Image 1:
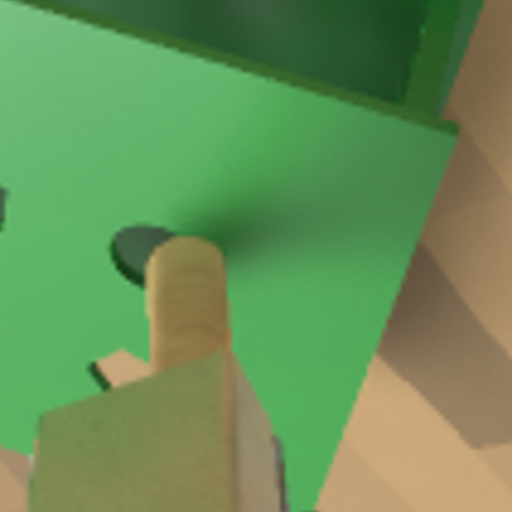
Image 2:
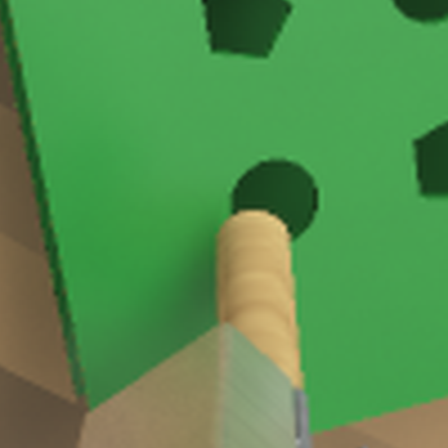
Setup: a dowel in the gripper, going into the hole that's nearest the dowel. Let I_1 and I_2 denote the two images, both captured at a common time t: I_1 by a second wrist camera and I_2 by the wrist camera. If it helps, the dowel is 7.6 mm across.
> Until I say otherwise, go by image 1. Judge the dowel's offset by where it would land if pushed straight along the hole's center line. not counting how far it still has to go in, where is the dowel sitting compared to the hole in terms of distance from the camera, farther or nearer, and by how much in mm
nearer, 2.7 mm

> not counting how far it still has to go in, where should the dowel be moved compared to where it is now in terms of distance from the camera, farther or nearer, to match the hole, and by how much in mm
farther, 2.7 mm

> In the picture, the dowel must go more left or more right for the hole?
More left

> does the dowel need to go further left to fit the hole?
yes

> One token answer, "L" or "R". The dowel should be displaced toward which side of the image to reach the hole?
L

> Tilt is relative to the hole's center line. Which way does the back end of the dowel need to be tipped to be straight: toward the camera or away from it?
The back end needs to be tipped away from the camera.

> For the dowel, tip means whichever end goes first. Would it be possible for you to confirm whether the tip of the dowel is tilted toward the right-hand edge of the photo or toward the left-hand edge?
It is tilted toward the left-hand edge.
